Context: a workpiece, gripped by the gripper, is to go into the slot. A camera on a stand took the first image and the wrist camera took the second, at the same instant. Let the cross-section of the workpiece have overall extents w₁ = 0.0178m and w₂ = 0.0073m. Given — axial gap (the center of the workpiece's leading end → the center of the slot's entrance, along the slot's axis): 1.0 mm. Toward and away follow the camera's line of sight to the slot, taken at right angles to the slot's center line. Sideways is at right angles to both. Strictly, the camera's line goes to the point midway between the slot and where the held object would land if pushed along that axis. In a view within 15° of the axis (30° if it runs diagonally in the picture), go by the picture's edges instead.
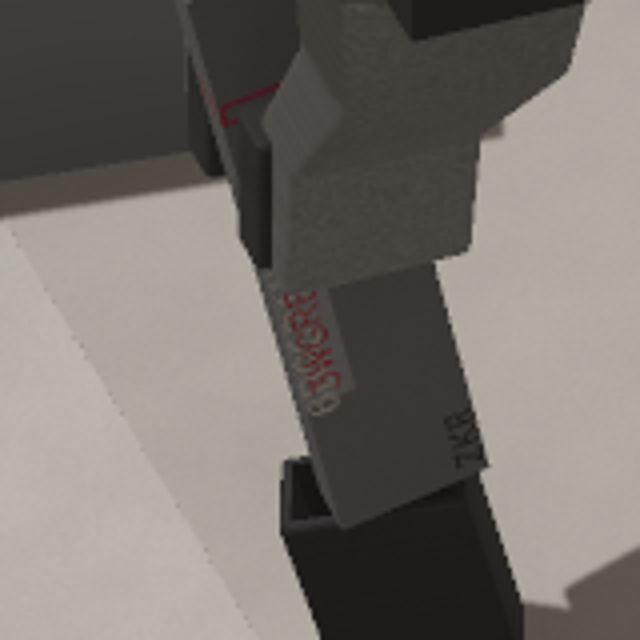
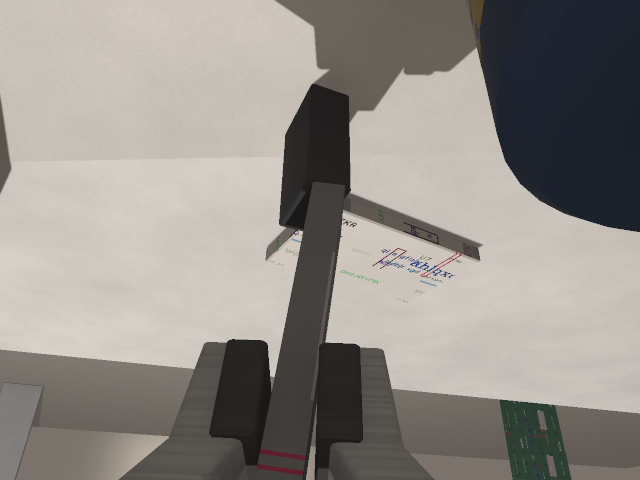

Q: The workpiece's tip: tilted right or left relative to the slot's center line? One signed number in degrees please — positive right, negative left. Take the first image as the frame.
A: -3
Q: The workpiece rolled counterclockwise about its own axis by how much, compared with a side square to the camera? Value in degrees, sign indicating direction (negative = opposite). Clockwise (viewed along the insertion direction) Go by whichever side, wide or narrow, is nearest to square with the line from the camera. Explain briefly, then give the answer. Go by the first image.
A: Across its tip, its midline runs from (339, 513) to (473, 455)
Square to the camera, that would run from (336, 506) to (476, 463)
So it's rolled about 9° counterclockwise
Answer: +9
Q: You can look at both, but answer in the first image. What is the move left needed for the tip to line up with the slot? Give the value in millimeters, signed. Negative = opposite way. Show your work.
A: Tip at (406, 484), slot at (372, 480)
Gap along the axis ≈ 1.0 mm
Pushed straight in, it lands at (408, 490)
Its miss has a component of 30.4 px right
Scale that way ≈ 9.04 px/mm
Offset = 30.4 / 9.04 = 3.4 mm
Answer: +3.4
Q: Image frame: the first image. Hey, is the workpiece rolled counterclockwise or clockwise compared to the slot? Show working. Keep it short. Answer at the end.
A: Across its tip, its midline runs from (339, 513) to (473, 455)
Matched to the slot, that would run from (335, 495) to (478, 473)
So it's rolled about 22° counterclockwise
Answer: counterclockwise
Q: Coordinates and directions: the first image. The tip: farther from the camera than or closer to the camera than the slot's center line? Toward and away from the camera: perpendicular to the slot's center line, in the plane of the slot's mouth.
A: closer
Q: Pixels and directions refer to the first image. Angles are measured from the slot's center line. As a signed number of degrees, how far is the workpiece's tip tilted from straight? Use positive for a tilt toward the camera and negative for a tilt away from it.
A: +7°
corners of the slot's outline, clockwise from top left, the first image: (292, 465), (454, 439), (454, 495), (290, 521)
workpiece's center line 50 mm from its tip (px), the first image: (309, 143)
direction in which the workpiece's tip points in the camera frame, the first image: [0.12, 0.82, 0.56]
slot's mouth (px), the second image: (313, 209)
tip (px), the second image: (328, 206)
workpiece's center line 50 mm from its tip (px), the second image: (293, 414)
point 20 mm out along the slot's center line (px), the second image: (310, 281)
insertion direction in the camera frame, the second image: [0.02, -0.85, 0.53]
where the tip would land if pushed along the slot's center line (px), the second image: (328, 202)
